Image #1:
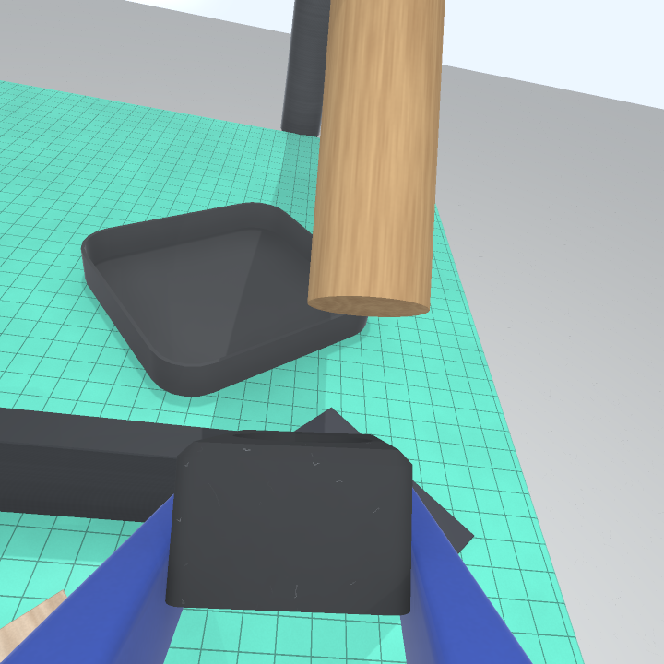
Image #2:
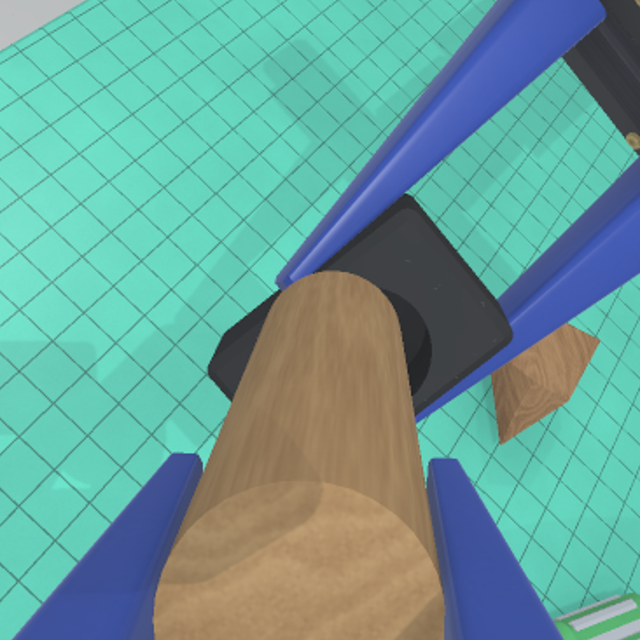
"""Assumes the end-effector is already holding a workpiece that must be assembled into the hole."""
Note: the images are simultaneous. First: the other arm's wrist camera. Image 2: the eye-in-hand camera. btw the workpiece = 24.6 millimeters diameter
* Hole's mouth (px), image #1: (303, 437)
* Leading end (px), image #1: (368, 307)
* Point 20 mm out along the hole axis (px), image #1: (307, 338)
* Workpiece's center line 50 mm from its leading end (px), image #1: (382, 76)
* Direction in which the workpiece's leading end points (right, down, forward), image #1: [-0.07, 0.99, -0.12]
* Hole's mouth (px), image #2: (364, 351)
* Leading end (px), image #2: (332, 338)
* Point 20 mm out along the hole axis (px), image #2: (364, 384)
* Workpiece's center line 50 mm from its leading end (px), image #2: (321, 435)
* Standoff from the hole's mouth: 26.4 mm
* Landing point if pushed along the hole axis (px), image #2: (336, 301)
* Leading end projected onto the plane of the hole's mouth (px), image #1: (363, 440)
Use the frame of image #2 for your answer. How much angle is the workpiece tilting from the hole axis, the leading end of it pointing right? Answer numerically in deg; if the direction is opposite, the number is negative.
-0.2
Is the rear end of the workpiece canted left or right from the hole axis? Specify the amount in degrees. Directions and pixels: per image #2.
Right, 0.2 degrees
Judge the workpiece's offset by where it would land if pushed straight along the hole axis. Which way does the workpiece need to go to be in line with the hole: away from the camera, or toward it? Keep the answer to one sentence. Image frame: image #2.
It needs to go away from the camera.
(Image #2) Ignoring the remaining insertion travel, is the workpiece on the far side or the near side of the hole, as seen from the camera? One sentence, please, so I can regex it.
It is on the near side.
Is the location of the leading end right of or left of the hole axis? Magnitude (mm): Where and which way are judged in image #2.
Left, 6.4 mm
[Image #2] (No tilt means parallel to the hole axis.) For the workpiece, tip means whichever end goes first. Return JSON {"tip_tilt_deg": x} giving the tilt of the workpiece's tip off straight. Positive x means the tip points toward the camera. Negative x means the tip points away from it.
{"tip_tilt_deg": -2.5}
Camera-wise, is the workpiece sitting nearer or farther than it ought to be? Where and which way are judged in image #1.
nearer
